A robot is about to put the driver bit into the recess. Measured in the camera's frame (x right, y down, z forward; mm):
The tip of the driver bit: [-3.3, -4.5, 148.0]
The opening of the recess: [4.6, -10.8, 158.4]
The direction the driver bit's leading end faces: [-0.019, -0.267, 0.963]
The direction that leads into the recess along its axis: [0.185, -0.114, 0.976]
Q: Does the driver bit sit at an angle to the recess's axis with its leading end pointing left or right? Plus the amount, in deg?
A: 12 deg left

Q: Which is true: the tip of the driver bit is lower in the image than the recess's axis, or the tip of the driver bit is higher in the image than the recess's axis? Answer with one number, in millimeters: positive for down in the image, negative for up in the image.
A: +5.1

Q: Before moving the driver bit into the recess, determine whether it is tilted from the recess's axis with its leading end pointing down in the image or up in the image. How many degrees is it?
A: 9 deg up

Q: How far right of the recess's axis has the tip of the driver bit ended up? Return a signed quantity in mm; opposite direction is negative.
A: -5.6
